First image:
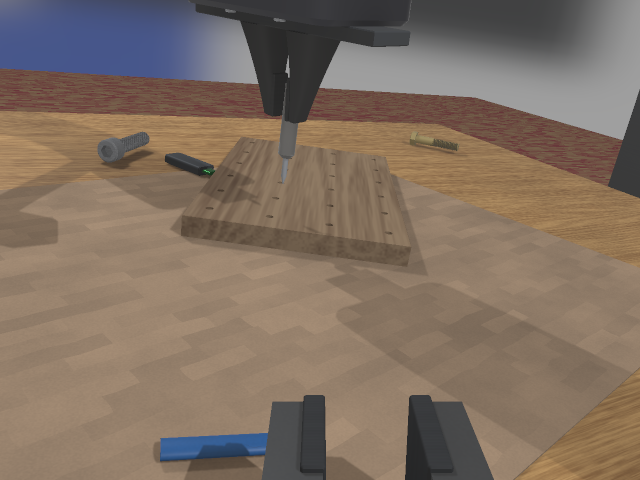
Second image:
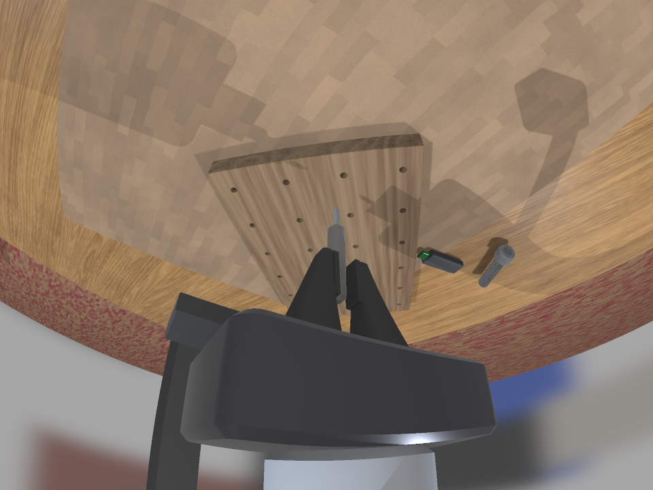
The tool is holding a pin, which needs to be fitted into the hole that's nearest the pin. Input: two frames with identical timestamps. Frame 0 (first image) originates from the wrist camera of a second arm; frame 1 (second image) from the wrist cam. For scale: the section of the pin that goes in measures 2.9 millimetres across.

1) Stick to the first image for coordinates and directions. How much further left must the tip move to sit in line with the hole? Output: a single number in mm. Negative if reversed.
+5

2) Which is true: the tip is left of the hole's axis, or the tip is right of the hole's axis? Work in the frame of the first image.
right

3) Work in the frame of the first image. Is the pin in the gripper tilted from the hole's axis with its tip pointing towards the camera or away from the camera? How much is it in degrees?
2 degrees towards

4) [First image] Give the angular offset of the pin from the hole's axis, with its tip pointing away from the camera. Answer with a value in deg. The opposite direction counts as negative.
-2

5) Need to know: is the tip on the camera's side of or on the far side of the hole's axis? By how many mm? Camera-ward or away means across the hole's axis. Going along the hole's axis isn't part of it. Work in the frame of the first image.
4 mm to the far side

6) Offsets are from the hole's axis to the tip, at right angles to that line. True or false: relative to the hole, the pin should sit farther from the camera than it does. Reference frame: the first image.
False
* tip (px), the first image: [282, 183]
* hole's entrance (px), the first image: [269, 216]
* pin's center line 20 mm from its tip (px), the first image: [287, 146]
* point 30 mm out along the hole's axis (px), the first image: [275, 161]
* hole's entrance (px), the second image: [343, 175]
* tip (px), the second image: [336, 205]
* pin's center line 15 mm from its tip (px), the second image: [336, 229]
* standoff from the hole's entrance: 17 mm
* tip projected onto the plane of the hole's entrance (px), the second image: [336, 183]
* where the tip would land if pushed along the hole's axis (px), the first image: [279, 214]

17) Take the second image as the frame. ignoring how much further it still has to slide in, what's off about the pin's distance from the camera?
it's too far
